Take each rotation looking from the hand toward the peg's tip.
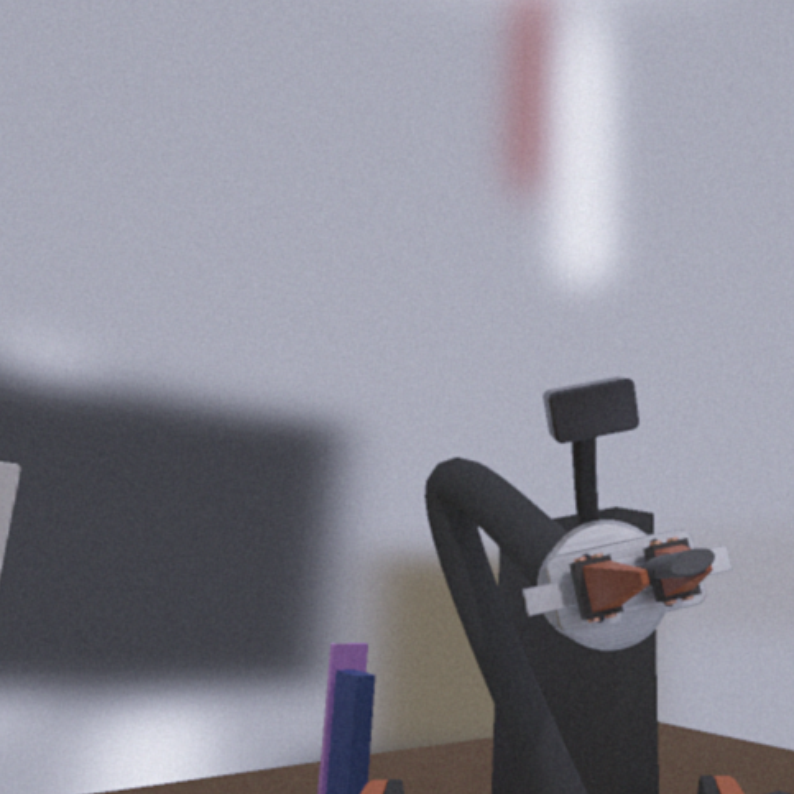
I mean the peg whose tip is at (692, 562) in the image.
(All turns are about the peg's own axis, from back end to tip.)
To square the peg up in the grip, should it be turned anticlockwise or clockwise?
anticlockwise
